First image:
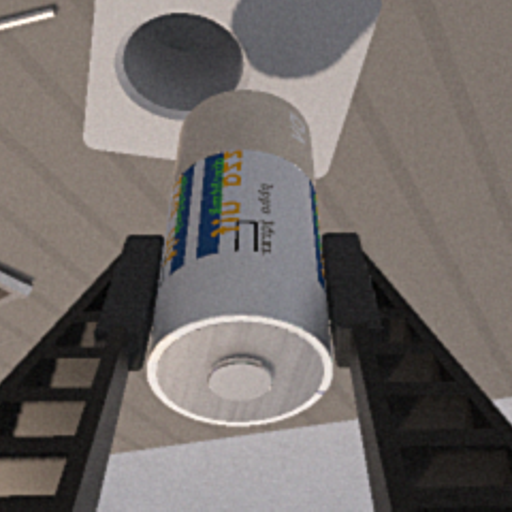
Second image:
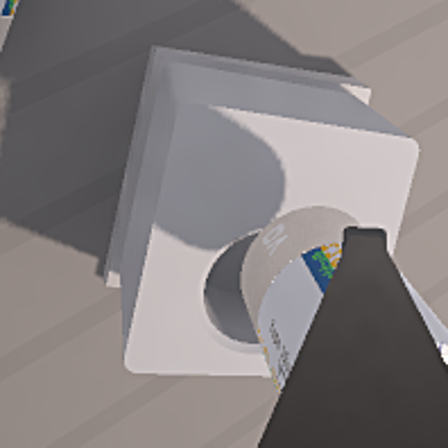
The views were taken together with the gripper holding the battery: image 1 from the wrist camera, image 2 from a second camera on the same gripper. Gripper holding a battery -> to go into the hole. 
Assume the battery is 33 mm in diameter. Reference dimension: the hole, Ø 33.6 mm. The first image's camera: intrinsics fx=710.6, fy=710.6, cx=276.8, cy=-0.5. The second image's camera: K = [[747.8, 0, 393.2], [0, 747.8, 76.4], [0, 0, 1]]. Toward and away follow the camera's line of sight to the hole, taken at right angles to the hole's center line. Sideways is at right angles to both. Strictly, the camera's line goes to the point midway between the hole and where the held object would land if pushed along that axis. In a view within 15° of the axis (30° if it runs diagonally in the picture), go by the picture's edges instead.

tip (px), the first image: [245, 141]
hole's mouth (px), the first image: [183, 68]
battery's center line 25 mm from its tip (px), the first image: [243, 218]
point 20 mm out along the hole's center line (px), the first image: [176, 115]
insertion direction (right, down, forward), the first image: [-0.02, -0.51, 0.86]
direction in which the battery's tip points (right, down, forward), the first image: [-0.02, -0.51, 0.86]
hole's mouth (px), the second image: [267, 291]
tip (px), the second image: [309, 270]
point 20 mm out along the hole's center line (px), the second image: [283, 329]
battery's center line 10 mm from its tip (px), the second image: [320, 289]
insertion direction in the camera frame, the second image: [-0.35, -0.21, 0.91]
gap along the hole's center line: 24.7 mm
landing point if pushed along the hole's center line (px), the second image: [286, 229]
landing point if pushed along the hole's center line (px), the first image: [246, 81]

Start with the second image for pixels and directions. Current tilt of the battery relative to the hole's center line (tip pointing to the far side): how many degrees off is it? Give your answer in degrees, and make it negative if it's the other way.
0

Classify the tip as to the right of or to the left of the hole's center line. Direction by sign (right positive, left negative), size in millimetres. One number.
11.7

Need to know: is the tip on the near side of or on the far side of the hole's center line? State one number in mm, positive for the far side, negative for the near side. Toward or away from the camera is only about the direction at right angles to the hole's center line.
-13.8

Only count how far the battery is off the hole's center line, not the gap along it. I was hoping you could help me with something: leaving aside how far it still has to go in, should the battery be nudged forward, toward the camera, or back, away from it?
back

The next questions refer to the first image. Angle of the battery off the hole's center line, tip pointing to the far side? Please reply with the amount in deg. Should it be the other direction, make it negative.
0

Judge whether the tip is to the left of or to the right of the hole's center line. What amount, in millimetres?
17.9 mm right

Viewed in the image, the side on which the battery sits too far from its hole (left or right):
Right
